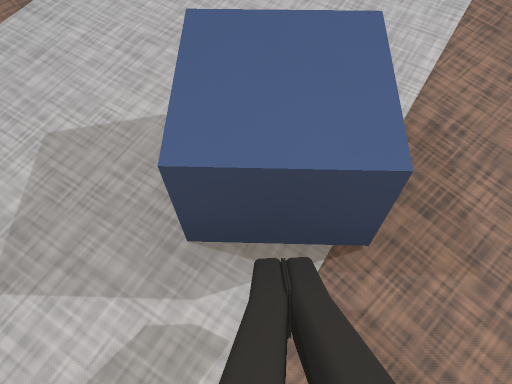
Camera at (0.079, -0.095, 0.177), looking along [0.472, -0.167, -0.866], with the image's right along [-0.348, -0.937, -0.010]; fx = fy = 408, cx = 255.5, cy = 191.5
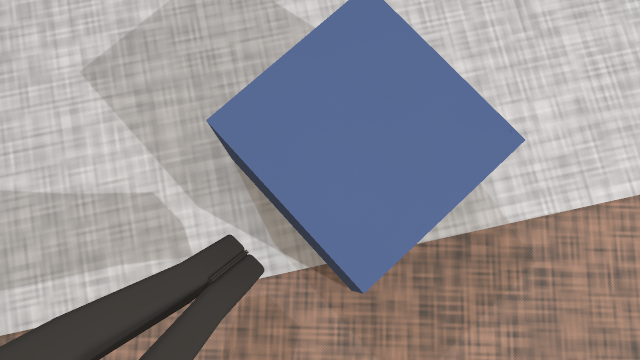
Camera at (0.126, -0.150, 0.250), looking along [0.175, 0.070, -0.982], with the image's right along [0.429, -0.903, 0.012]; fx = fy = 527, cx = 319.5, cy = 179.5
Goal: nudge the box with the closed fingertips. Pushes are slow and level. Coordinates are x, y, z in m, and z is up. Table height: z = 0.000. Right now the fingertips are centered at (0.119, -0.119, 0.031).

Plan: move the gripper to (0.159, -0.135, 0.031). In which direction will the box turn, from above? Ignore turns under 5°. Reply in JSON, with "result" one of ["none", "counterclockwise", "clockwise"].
{"result": "none"}

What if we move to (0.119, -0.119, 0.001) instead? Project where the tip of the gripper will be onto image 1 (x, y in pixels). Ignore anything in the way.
(279, 302)

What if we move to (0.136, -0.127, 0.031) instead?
(286, 233)

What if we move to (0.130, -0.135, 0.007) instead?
(305, 263)

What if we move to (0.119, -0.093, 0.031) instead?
(214, 305)
